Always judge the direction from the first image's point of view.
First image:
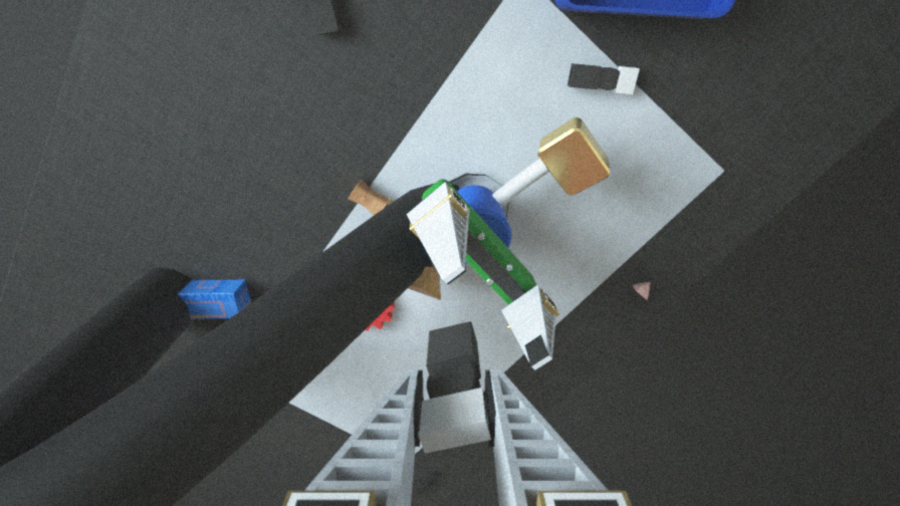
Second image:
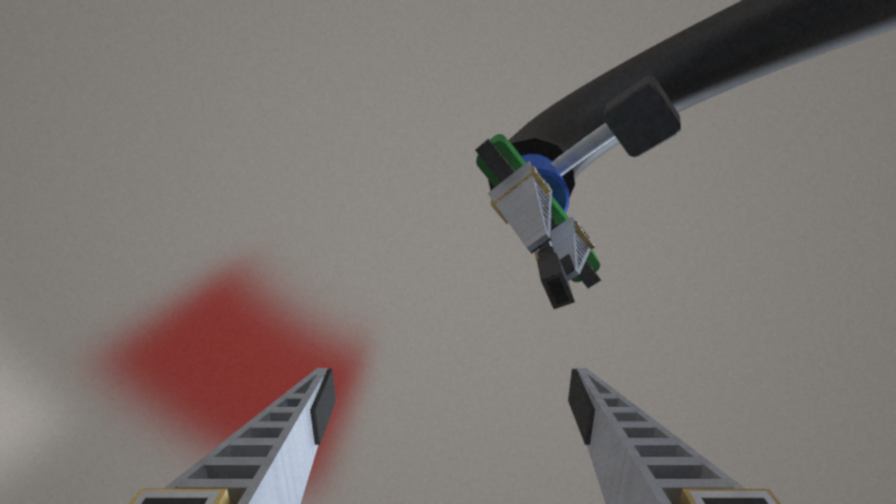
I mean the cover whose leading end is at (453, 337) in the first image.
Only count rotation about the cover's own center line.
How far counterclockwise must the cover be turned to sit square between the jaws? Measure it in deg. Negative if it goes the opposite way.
-15
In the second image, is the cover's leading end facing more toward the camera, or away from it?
toward
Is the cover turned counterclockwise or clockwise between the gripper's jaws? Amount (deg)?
counterclockwise, 15 deg
